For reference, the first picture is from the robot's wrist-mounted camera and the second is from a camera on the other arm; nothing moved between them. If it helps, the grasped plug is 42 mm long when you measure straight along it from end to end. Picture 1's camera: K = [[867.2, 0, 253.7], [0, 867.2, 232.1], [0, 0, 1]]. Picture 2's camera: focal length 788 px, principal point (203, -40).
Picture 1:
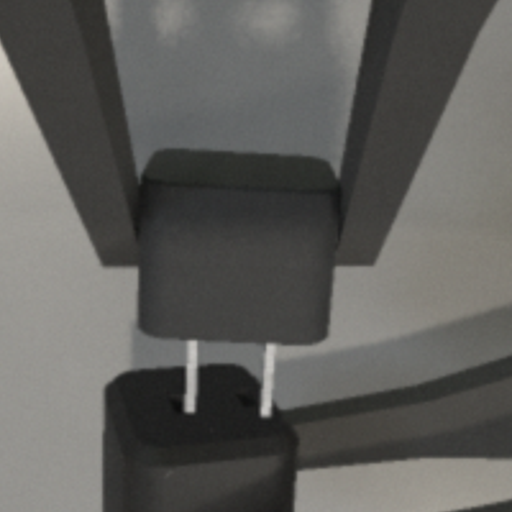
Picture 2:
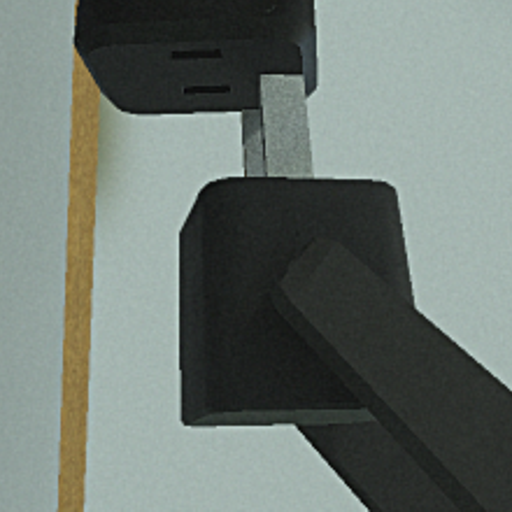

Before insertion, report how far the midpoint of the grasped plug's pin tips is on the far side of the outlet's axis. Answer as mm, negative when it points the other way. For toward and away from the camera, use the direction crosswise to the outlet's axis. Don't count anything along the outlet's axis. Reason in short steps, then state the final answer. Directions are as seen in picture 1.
Picture 1: tip at (227, 407), outlet at (212, 400)
Picture 2: tip at (270, 92), outlet at (201, 72)
Let g be the gap along the axis, d the offset away from picture 1's camera, and s the offset to the right in picture 1
s ≈ 2.8 mm
In picture 1 it looks -1.1 mm out along the axis: 0.9 g + 0.43 d = -1.1
In picture 2 it looks 10.4 mm across the axis (right is positive): -0.99 d + 0.14 s = 10.4
Solving: g = 3.6 mm, d = -10.1 mm
So: -10.1

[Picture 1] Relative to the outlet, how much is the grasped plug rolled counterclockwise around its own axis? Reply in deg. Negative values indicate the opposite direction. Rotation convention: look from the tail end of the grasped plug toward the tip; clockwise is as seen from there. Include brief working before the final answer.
Across its tip, its midline runs from (186, 405) to (269, 409)
Matched to the outlet, that would run from (187, 411) to (267, 403)
So it's rolled about 16° clockwise
So: -16

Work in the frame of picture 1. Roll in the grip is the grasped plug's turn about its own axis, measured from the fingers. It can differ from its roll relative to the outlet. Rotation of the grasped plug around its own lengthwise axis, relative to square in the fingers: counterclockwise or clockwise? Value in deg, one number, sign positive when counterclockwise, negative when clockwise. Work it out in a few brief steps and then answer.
Across its tip, its midline runs from (186, 405) to (269, 409)
Square in the fingers, that would run from (186, 405) to (269, 409)
So it's rolled about 0°
So: 0

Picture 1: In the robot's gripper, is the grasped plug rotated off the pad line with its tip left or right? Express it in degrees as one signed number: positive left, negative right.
3

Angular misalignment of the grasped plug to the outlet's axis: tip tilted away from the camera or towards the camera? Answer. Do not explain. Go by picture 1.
Away

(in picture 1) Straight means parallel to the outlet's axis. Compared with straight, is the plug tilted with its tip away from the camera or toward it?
It's tilted with its tip away from the camera.

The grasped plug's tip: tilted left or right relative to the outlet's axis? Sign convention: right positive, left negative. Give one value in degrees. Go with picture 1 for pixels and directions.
-1

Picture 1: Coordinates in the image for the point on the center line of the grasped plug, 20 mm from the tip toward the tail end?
(234, 298)

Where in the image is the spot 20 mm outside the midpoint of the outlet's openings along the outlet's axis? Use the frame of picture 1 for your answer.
(216, 297)

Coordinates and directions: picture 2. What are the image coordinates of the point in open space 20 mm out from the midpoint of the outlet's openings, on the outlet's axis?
(199, 204)

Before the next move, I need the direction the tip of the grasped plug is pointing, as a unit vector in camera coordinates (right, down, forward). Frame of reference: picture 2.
[-0.02, -0.84, 0.55]

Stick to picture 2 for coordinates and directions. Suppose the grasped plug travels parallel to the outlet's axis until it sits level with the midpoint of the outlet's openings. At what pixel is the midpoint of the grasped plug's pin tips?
(269, 70)

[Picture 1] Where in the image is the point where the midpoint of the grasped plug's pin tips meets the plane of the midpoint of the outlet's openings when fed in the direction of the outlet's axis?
(227, 426)
